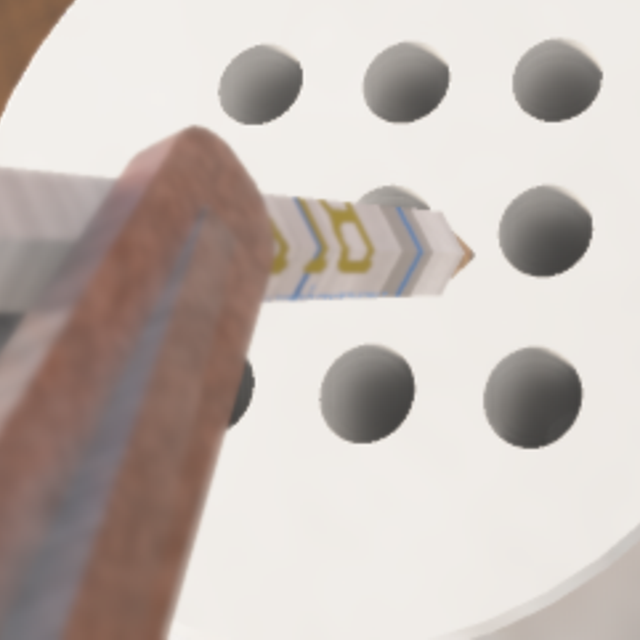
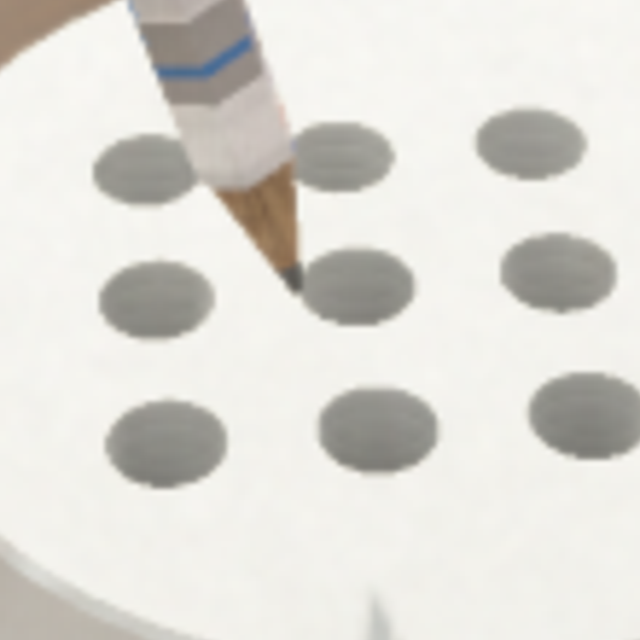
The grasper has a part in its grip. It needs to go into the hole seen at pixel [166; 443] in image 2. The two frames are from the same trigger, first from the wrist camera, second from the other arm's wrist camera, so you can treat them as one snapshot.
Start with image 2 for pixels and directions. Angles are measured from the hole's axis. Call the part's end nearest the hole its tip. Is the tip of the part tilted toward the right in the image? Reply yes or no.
yes
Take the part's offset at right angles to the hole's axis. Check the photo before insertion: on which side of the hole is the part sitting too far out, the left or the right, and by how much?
The right, 11.5 mm
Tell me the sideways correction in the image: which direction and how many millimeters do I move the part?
Left, 11.5 mm
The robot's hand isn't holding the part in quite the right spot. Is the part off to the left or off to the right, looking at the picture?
It's off to the right.
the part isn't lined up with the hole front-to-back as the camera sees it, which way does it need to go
forward, toward the camera
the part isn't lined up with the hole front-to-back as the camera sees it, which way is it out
back, away from the camera
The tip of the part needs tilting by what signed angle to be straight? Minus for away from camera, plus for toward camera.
-5°
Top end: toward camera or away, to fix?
toward
